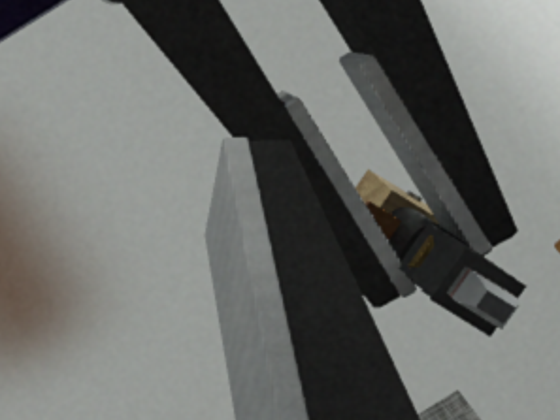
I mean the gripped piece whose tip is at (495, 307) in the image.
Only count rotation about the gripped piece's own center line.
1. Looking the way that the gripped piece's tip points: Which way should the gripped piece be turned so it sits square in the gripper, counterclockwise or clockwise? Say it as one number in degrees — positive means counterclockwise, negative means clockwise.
27
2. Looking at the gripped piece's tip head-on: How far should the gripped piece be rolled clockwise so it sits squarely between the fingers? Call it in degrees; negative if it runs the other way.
27
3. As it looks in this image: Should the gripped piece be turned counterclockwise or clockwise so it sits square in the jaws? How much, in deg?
Clockwise, 27 degrees
